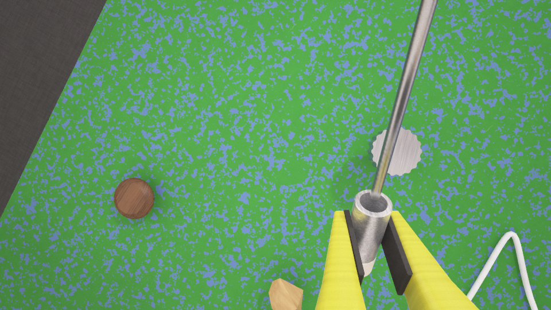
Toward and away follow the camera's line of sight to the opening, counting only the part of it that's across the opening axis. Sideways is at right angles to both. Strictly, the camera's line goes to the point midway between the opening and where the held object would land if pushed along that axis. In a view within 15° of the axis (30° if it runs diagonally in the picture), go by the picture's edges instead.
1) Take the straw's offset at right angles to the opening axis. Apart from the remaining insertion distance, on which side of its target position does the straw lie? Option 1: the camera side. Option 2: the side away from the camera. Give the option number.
2

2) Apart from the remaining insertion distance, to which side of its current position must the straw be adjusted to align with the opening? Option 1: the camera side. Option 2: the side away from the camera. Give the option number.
1

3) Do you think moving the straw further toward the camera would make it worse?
No
